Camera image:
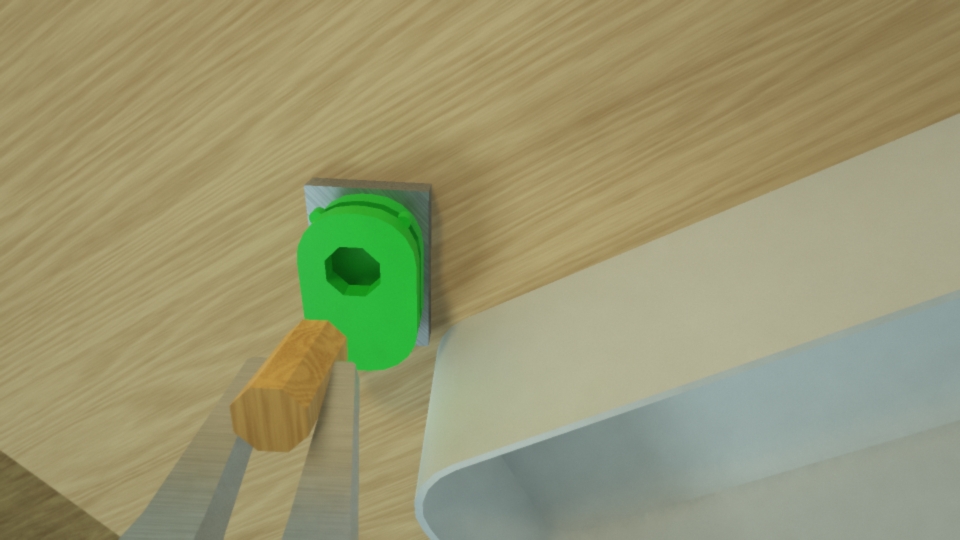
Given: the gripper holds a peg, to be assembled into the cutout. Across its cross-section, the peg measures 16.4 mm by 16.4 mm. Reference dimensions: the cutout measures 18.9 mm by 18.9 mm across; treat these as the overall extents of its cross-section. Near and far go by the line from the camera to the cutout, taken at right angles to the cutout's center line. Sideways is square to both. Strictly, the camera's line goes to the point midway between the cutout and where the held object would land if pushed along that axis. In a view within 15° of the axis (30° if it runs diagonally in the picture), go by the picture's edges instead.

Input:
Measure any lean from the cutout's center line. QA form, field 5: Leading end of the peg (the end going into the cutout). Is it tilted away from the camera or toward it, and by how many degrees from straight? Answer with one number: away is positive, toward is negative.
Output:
6°
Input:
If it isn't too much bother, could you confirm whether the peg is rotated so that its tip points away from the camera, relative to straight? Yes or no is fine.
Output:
Yes
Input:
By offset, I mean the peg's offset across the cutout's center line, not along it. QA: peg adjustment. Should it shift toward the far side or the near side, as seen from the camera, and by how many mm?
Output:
Near side, 2.7 mm
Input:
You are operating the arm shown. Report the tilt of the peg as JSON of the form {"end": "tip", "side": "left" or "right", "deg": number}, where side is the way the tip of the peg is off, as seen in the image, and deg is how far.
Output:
{"end": "tip", "side": "right", "deg": 3}
